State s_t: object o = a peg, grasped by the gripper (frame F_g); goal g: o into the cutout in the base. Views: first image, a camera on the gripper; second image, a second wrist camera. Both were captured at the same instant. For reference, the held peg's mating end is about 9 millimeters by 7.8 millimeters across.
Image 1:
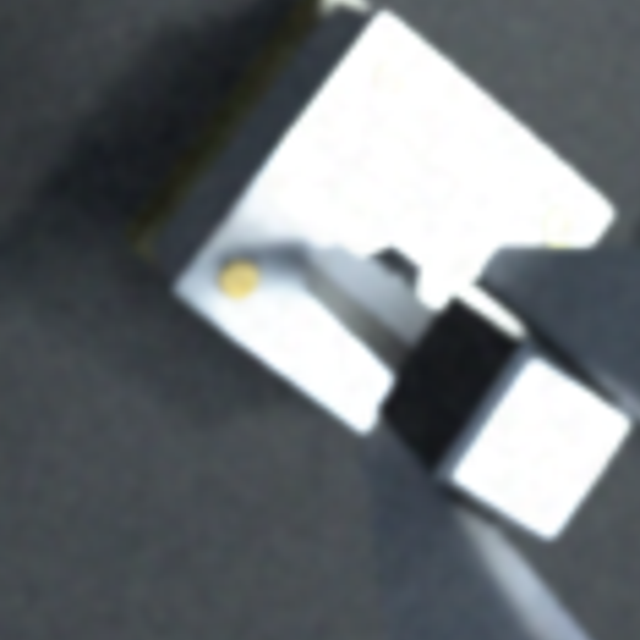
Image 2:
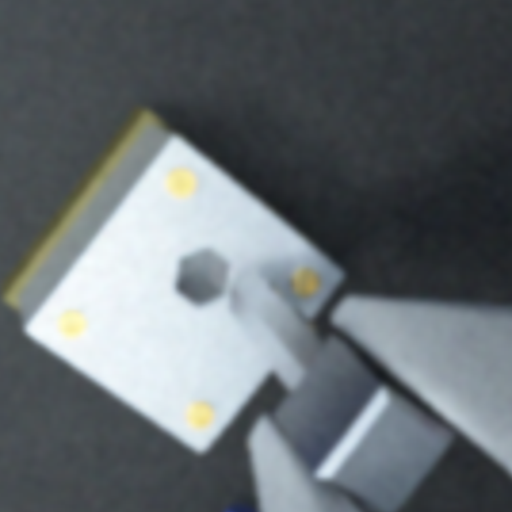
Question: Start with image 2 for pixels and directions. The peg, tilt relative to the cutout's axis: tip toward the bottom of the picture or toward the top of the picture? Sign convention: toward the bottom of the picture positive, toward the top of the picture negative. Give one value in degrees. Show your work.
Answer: Tip at (251, 297)
50 mm back along its center line: (362, 426)
If it were straight, that would be at (373, 409)
The difference has a component of 16.2 px toward the bottom of the picture
At about 7.78 px/mm, that's 16.2 / 7.78 = 2.1 mm
Its back end leans asin(2.1 / 50) = 2° that way, so its tip points toward the top of the picture
Answer: -2
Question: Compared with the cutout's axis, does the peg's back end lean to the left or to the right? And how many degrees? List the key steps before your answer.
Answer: Tip at (251, 297)
50 mm back along its center line: (362, 426)
If it were straight, that would be at (373, 409)
The difference has a component of 9.0 px to the left
At about 7.36 px/mm, that's 9.0 / 7.36 = 1.2 mm
Its back end leans asin(1.2 / 50) = 1° that way, so its tip points to the right
Answer: Left, 1°
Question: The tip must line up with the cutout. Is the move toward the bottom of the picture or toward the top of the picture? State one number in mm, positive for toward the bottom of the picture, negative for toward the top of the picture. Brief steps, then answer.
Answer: Tip at (251, 297), cutout at (203, 277)
Gap along the axis ≈ 3.8 mm
Pushed straight in, it lands at (244, 291)
Its miss has a component of 13.8 px toward the bottom of the picture
Scale that way ≈ 5.71 px/mm
Offset = 13.8 / 5.71 = 2.4 mm
Answer: -2.4
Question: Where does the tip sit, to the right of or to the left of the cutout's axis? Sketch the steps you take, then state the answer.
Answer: Tip at (251, 297), cutout at (203, 277)
Gap along the axis ≈ 3.8 mm
Pushed straight in, it lands at (244, 291)
Its miss has a component of 41.8 px to the right
Scale that way ≈ 5.58 px/mm
Offset = 41.8 / 5.58 = 7.5 mm
Answer: Right
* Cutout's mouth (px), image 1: (384, 285)
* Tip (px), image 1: (335, 275)
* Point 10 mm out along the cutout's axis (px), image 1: (409, 309)
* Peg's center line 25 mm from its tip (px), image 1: (404, 332)
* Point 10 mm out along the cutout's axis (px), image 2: (220, 293)
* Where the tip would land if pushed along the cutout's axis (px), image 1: (327, 266)
